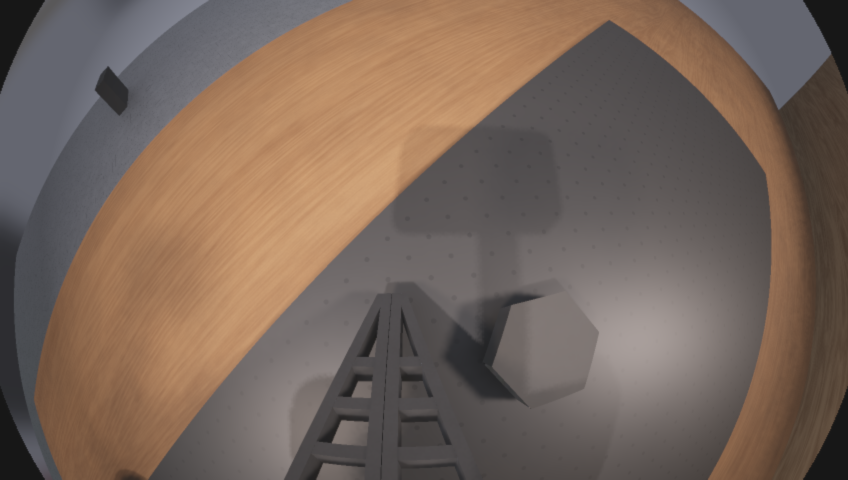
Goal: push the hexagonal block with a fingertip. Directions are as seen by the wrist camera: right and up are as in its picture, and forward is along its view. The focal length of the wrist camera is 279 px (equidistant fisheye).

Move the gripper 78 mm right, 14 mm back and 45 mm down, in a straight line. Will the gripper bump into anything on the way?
Yes

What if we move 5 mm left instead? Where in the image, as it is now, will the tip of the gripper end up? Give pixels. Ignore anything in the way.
[378, 301]

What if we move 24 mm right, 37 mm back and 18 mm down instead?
[474, 400]

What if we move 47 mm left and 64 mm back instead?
[145, 345]
